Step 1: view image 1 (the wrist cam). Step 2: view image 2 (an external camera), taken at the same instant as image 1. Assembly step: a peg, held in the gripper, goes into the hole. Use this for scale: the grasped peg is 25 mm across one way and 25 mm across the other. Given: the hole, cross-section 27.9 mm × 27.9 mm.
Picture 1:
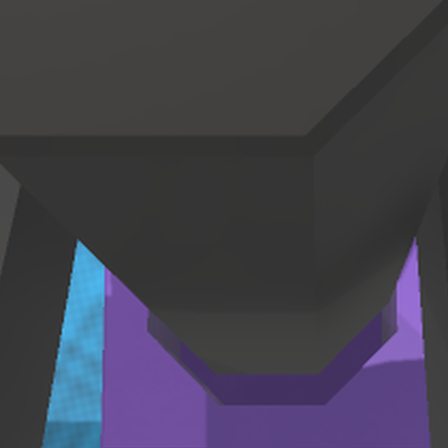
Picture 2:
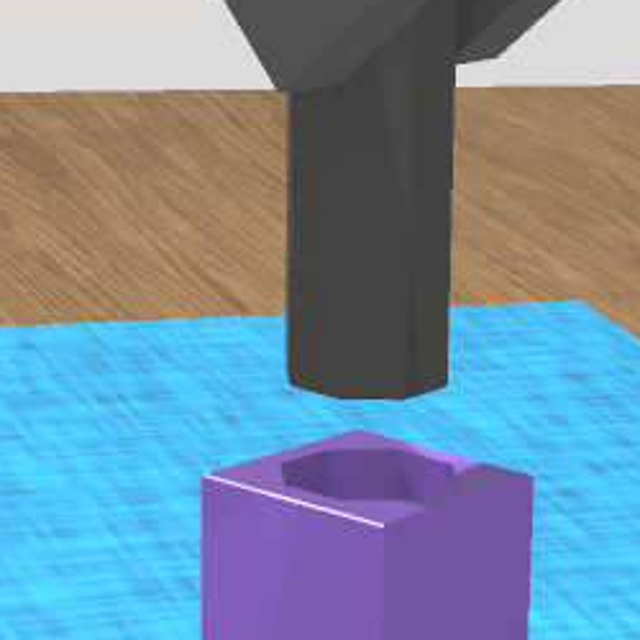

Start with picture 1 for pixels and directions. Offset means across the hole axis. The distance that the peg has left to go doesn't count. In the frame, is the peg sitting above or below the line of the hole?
Above
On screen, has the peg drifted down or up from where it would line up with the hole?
Up
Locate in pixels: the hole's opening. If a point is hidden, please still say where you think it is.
(272, 280)
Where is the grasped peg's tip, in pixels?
(267, 253)
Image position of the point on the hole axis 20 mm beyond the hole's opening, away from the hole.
(267, 257)
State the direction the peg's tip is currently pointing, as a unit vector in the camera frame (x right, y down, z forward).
[0.00, 0.20, 0.98]
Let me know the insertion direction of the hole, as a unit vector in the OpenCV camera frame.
[0.00, 0.20, 0.98]
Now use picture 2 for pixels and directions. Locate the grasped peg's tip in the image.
(366, 379)
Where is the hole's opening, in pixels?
(369, 474)
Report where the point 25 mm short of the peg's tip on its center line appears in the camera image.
(368, 226)
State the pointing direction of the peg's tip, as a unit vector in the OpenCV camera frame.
[-0.07, 0.93, 0.35]
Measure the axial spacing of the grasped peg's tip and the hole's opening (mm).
15.8
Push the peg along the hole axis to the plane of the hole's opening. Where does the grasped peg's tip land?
(364, 473)
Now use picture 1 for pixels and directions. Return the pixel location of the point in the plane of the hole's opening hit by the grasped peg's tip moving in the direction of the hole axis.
(271, 270)
